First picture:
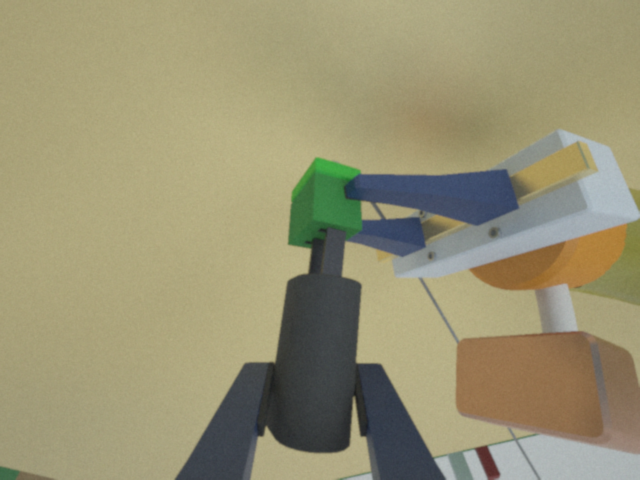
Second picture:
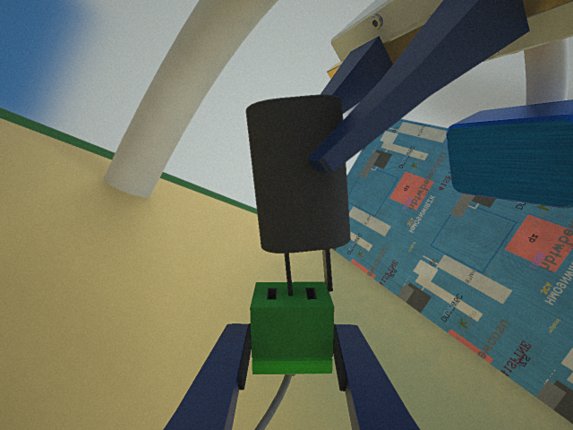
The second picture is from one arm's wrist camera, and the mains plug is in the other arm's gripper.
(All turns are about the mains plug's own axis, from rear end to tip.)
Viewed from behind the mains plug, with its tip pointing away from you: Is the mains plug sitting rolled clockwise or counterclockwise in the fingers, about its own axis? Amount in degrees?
Clockwise, 20°
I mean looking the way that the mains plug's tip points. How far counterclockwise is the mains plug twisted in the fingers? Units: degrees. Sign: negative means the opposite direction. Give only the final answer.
-20
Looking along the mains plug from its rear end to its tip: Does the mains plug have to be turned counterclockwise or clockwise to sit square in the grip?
Counterclockwise
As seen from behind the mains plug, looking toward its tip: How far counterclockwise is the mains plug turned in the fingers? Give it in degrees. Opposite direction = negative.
-20
